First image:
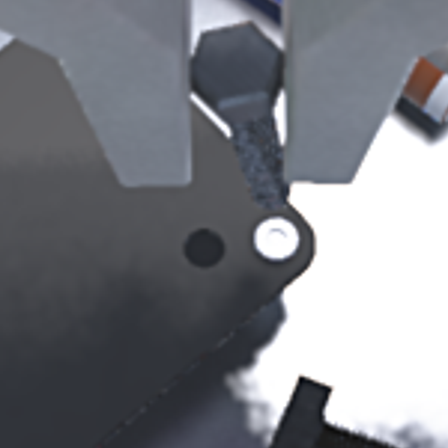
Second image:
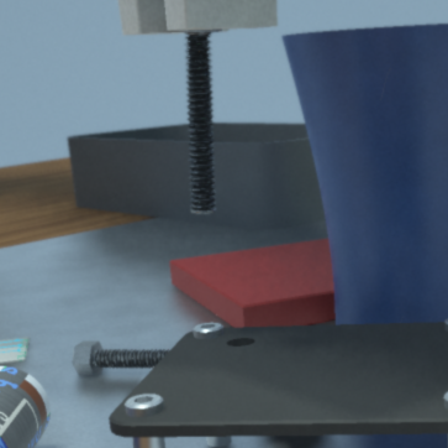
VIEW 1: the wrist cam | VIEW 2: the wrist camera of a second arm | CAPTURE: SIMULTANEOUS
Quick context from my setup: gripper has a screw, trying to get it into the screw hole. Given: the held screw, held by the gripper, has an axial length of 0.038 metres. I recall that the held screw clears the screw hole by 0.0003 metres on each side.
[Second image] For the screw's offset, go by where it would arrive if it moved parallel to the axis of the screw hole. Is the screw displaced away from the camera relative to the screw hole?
Yes
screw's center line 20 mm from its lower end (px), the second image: (200, 103)
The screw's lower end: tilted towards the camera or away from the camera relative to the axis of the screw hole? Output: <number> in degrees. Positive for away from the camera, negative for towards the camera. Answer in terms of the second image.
+5
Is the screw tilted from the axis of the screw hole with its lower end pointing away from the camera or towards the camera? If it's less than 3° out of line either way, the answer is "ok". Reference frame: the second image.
away
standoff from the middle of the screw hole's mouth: 24.6 mm
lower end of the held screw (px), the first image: (271, 190)
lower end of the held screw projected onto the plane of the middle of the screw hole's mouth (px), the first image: (267, 247)
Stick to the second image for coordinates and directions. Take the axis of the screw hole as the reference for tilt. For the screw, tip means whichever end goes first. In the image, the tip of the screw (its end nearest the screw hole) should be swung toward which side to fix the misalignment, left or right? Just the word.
right
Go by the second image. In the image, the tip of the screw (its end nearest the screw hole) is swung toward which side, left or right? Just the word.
left
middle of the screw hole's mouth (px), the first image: (204, 248)
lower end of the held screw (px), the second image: (203, 210)
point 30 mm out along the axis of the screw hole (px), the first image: (197, 176)
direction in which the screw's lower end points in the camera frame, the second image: [-0.02, 0.93, 0.35]
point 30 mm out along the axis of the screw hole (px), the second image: (226, 184)
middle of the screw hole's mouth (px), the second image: (240, 342)
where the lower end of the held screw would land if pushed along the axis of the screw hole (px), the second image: (215, 334)
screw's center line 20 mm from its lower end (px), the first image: (254, 130)
